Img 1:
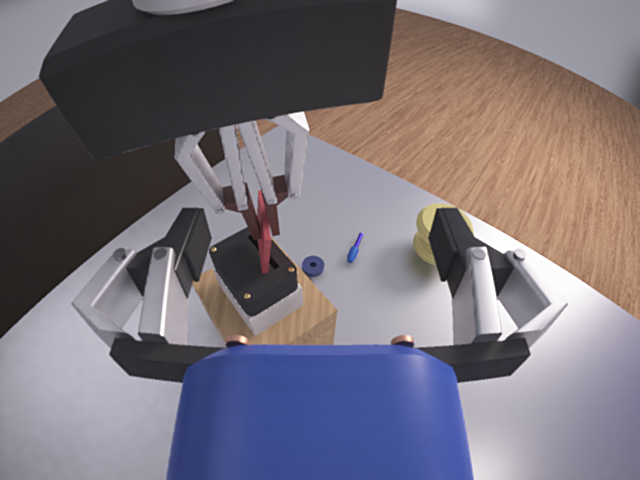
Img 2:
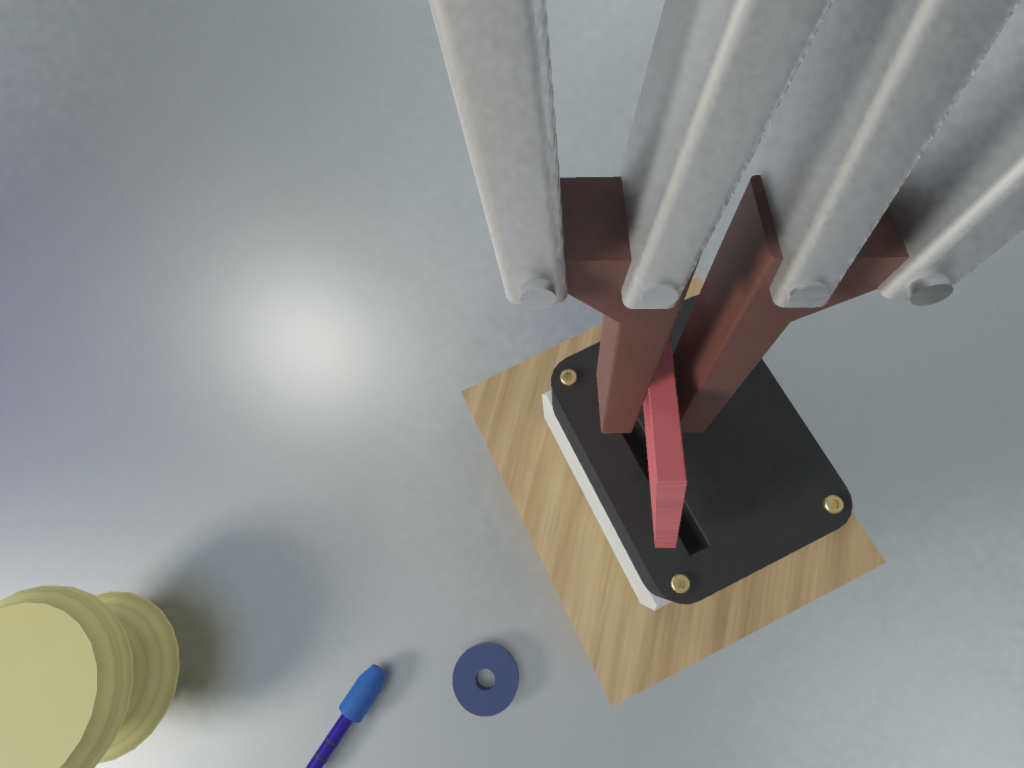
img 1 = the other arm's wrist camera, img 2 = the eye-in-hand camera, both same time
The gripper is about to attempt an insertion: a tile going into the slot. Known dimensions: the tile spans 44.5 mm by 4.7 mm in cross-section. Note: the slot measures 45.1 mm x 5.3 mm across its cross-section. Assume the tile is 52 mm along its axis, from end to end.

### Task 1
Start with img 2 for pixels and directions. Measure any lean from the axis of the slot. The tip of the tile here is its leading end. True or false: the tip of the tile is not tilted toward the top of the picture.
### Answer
True
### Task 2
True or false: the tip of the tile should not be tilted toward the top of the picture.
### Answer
False
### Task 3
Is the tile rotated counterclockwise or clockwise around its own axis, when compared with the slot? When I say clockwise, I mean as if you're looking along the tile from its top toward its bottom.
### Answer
Clockwise
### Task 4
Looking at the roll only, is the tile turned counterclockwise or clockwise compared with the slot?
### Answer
Clockwise
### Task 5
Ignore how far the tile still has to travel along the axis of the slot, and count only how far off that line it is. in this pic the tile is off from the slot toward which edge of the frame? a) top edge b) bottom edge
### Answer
a
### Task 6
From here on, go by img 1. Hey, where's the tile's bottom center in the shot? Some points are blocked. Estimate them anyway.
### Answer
(261, 249)
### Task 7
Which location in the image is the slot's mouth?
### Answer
(262, 251)
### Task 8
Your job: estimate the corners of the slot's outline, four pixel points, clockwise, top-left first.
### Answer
(246, 236), (251, 233), (279, 266), (274, 269)
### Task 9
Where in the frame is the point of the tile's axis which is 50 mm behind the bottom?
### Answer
(264, 216)
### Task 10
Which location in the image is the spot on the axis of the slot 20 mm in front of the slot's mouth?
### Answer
(259, 235)
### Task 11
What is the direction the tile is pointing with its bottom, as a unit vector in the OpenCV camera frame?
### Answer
[-0.17, 0.52, 0.84]
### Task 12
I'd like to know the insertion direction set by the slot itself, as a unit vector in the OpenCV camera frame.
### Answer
[-0.01, 0.64, 0.77]
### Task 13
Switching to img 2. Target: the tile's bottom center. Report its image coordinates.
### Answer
(657, 457)
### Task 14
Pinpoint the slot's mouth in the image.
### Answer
(653, 468)
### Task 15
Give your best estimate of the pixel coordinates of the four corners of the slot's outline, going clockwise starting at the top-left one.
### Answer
(602, 397), (620, 388), (709, 545), (690, 555)
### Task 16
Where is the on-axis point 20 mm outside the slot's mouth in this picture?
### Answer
(666, 454)
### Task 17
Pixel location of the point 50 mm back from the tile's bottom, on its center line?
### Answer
(659, 365)
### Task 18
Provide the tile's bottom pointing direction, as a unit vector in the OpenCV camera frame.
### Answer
[0.20, 0.44, 0.88]
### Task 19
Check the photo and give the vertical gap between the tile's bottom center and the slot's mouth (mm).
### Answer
4.2 mm
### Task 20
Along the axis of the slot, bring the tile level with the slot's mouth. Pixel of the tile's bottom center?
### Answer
(654, 460)
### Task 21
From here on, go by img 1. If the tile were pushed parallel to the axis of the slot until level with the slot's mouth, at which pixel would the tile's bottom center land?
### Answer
(262, 252)
